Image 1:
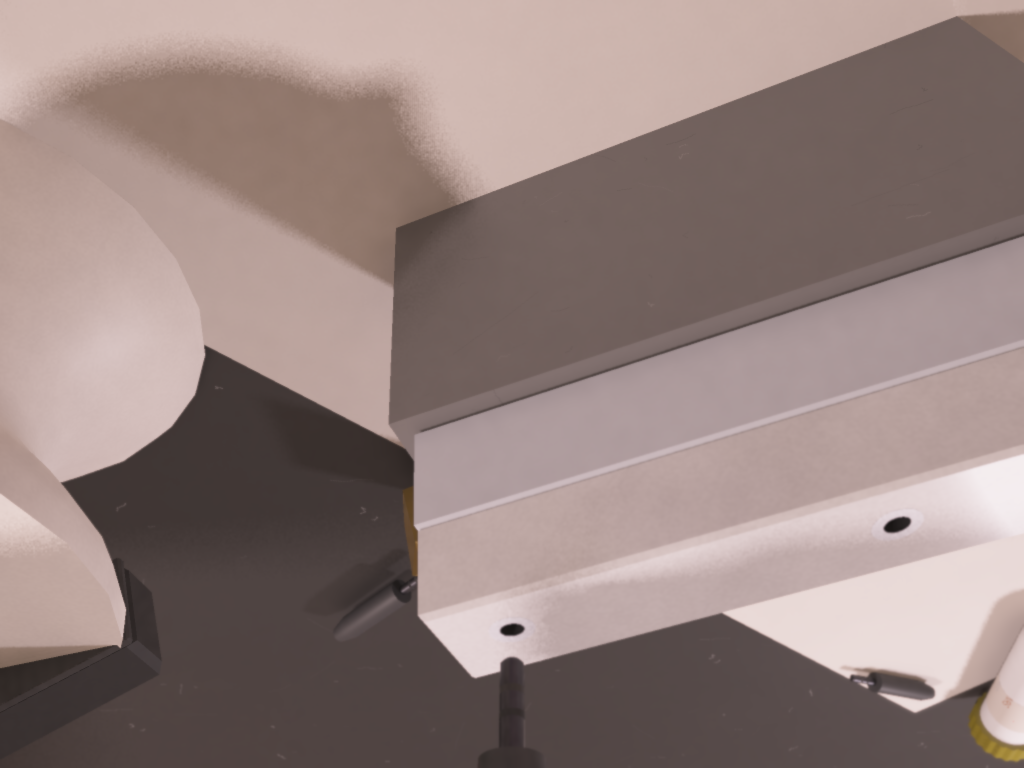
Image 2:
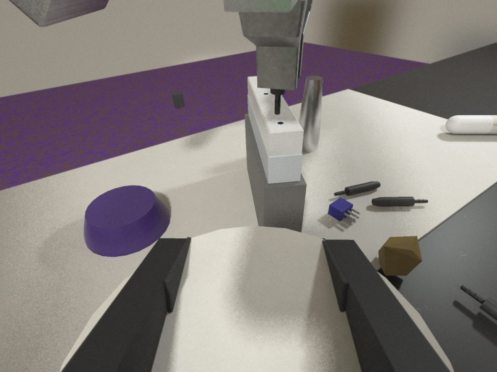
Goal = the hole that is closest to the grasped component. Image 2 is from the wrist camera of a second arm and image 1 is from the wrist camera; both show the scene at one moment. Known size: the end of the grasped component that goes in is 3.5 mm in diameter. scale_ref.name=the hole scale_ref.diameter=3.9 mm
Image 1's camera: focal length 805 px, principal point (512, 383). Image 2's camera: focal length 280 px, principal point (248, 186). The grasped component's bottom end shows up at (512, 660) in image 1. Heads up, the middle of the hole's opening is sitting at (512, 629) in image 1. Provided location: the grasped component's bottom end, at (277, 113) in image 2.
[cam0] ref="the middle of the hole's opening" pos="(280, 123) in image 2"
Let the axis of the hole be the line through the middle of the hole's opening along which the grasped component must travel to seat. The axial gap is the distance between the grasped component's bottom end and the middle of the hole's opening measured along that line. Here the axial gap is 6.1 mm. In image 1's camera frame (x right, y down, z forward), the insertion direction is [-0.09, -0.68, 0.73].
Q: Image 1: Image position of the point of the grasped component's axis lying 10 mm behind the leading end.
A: (512, 729)
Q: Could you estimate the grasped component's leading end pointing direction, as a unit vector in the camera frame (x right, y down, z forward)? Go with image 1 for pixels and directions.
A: [0.00, -0.70, 0.72]
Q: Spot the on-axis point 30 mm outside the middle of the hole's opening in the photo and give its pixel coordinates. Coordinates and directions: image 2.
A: (282, 73)
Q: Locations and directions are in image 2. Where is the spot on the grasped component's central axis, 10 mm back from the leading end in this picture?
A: (277, 98)
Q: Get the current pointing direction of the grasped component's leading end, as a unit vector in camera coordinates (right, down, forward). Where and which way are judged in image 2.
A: [0.04, 0.75, 0.66]
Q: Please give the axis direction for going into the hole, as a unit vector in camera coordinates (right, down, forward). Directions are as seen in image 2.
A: [0.03, 0.81, 0.59]
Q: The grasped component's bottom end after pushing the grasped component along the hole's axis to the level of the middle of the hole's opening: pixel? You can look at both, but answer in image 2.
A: (277, 123)
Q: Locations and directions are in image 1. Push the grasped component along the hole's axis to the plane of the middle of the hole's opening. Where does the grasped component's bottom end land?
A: (508, 622)
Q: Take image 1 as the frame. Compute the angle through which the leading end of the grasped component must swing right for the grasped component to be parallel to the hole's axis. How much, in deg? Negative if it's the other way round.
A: -5
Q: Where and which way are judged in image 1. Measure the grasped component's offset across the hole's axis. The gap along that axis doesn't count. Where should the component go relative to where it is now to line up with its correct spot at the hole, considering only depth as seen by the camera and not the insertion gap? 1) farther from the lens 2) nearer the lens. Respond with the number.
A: 1
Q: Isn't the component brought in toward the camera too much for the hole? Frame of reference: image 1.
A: Yes
